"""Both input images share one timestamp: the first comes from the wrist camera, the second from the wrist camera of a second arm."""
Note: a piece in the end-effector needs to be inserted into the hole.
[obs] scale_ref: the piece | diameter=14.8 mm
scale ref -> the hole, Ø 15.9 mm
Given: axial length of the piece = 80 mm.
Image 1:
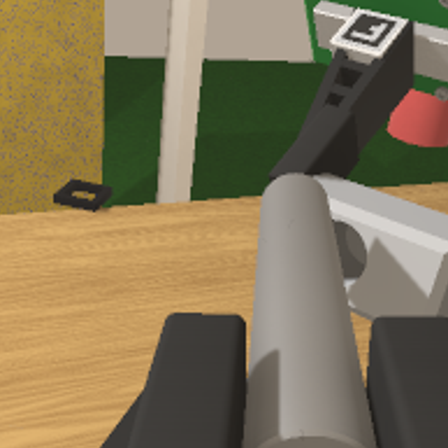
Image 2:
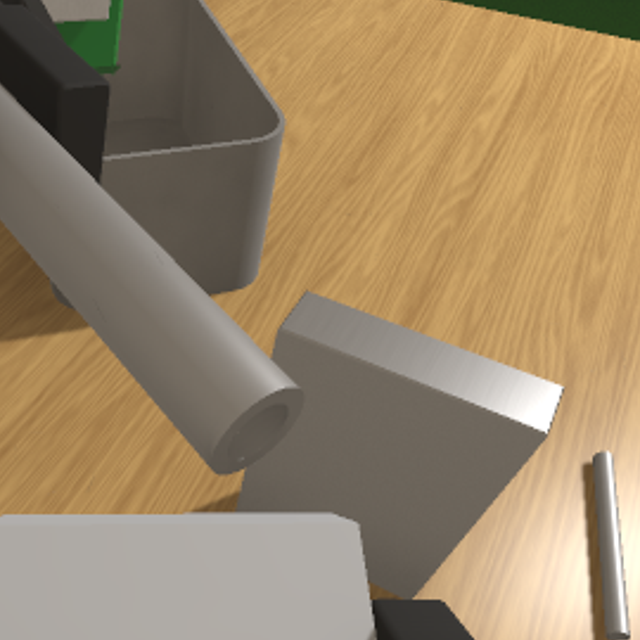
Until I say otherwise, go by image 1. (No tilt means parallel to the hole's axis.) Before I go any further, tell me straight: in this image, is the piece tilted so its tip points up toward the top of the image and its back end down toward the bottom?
Yes
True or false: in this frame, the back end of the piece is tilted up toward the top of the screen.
False
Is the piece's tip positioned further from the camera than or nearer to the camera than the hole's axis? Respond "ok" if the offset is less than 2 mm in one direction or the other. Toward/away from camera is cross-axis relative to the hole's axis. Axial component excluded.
ok
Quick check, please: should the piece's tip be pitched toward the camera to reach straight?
Yes
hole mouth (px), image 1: [334, 253]
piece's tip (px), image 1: [294, 205]
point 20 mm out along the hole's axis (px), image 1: [293, 271]
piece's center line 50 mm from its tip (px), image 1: [301, 330]
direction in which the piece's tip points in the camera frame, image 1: [0.05, -0.44, 0.90]
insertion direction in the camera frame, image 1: [0.55, -0.19, 0.82]
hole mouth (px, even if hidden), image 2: [190, 541]
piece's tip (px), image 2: [257, 433]
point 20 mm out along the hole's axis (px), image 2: [184, 414]
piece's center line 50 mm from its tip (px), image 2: [59, 215]
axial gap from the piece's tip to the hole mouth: 10.5 mm
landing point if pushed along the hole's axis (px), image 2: [265, 509]
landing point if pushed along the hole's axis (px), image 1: [316, 200]
